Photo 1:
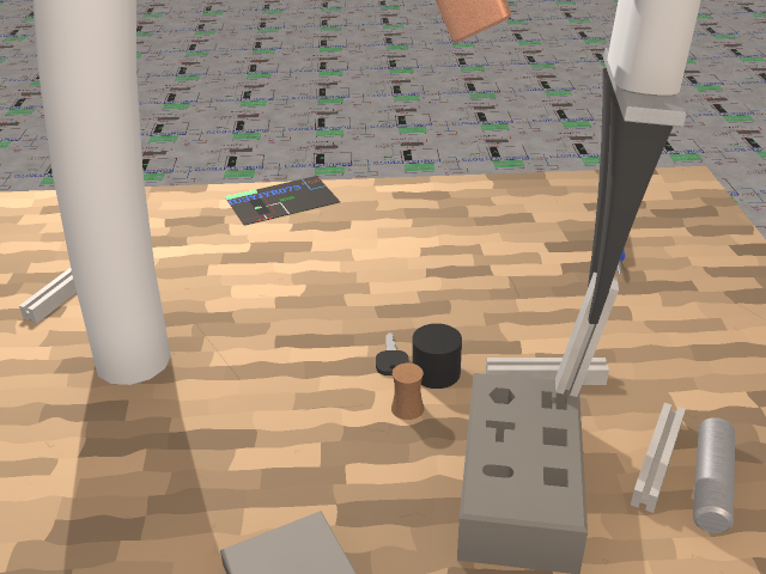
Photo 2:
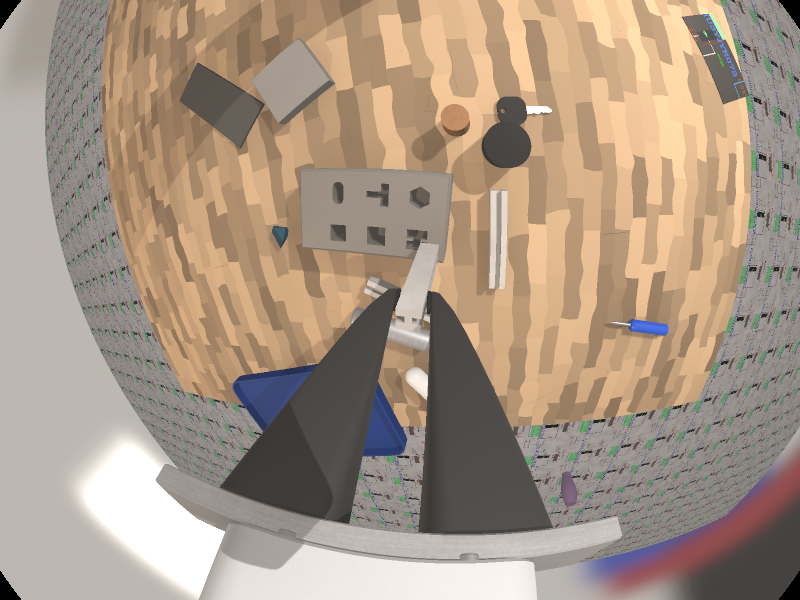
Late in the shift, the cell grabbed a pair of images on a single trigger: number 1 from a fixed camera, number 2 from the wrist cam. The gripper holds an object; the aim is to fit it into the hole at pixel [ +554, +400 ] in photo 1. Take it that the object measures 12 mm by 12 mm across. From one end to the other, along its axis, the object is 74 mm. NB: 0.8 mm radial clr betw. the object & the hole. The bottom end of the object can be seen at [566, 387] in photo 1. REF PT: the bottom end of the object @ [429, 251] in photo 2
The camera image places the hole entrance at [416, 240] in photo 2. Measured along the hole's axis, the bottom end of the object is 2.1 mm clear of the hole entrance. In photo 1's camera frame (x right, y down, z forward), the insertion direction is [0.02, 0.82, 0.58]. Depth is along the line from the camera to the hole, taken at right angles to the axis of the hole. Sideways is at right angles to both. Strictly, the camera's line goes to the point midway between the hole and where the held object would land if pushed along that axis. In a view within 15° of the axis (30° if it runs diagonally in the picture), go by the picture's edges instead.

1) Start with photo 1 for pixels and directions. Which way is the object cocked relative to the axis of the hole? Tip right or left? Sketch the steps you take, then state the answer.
Tip at [566, 387]
30 mm back along its center line: [581, 346]
If it were straight, that would be at [572, 345]
The difference has a component of 9.3 px right
At about 1.93 px/mm, that's 9.3 / 1.93 = 4.8 mm
Its back end leans asin(4.8 / 30) = 9° that way, so its tip points left
Final answer: Left
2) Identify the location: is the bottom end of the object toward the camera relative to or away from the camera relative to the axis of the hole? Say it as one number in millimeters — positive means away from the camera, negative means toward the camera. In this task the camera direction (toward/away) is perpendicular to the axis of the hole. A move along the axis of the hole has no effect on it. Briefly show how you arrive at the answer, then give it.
Photo 1: tip at [566, 387], hole at [554, 400]
Photo 2: tip at [429, 251], hole at [416, 240]
Let g be the gap along the axis, d the offset away from photo 1's camera, and s the offset to the right in photo 1
s ≈ 5.4 mm
In photo 1 it looks 8.1 mm out along the axis: 0.75 g + 0.66 d - 0.01 s = 8.1
In photo 2 it looks 11.1 mm across the axis (right is positive): 0.93 d + 0.36 s = 11.1
Solving: g = 2.2 mm, d = 9.8 mm
Final answer: 9.8
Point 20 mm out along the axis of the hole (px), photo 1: [558, 372]
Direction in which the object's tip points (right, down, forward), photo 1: [-0.14, 0.79, 0.59]
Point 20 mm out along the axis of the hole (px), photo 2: [411, 247]
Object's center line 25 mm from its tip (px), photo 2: [423, 269]
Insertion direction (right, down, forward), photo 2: [0.20, -0.42, 0.89]
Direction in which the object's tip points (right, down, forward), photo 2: [0.21, -0.56, 0.80]
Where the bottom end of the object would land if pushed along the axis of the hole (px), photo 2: [429, 251]
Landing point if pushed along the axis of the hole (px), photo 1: [565, 390]
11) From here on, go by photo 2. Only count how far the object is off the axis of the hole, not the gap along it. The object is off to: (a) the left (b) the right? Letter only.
b
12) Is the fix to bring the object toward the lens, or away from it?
Toward the lens, 2.5 mm.
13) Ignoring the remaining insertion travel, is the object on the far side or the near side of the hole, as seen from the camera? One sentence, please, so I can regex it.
It is on the far side.
